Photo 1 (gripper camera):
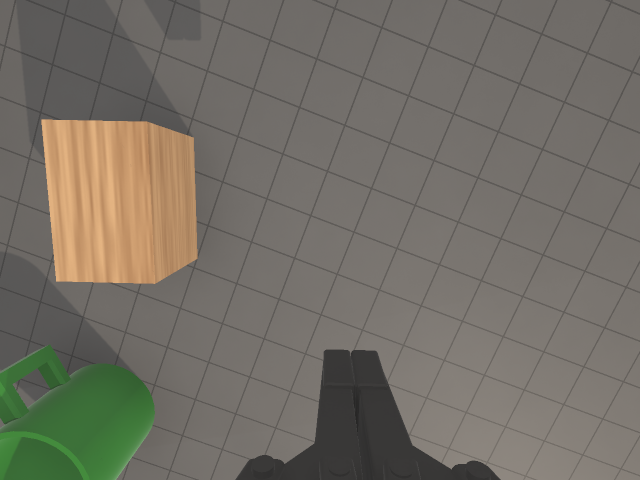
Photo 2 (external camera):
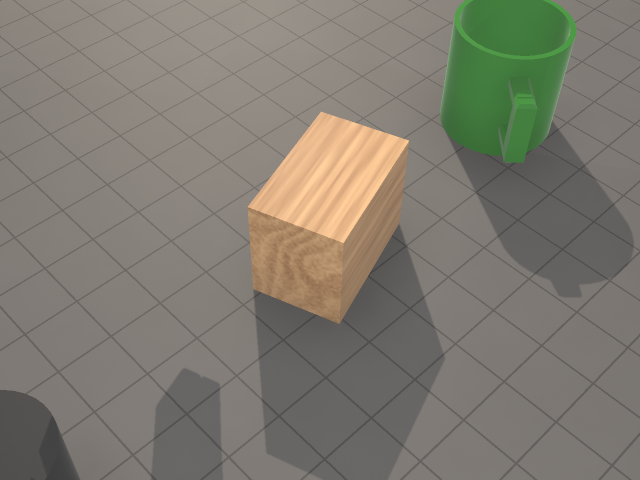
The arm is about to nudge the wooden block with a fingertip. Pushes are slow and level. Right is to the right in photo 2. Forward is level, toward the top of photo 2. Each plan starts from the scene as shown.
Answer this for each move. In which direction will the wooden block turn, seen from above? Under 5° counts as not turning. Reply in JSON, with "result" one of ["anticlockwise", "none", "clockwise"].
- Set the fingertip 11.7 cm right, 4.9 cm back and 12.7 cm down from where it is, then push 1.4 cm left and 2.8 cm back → {"result": "none"}
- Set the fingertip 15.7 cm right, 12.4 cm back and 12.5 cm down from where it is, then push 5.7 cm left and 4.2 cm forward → {"result": "anticlockwise"}
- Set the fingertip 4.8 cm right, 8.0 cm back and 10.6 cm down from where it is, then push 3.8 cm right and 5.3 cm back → {"result": "anticlockwise"}
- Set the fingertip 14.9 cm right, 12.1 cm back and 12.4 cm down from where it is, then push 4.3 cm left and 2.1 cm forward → {"result": "anticlockwise"}
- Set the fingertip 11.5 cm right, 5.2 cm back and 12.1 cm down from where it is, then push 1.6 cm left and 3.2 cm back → {"result": "none"}
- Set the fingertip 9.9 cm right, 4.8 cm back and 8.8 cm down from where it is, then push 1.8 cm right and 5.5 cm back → {"result": "clockwise"}
